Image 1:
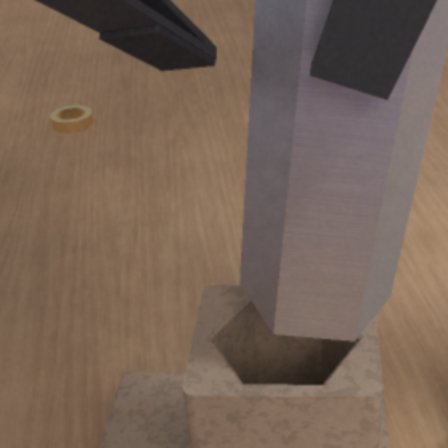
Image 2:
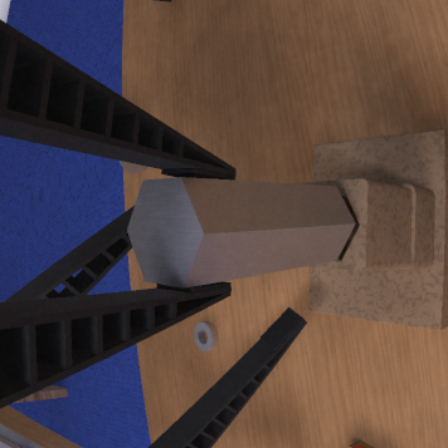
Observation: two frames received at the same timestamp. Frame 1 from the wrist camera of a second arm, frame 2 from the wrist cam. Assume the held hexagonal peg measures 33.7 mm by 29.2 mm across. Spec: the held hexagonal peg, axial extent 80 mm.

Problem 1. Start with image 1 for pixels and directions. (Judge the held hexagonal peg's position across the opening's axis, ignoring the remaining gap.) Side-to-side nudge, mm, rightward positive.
-7 mm
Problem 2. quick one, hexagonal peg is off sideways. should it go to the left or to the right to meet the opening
to the left
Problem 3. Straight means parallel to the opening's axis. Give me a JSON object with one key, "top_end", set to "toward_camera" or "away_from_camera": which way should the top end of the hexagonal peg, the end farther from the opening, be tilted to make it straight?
{"top_end": "away_from_camera"}
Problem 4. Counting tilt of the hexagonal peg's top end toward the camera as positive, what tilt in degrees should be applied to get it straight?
-4.4°
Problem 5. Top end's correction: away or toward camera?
away
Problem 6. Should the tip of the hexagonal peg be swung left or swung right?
It should be swung right.
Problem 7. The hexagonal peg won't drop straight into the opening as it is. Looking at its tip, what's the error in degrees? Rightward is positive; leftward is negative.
-6.1°
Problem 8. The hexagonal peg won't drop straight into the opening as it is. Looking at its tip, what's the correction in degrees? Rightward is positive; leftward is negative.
+6.1°
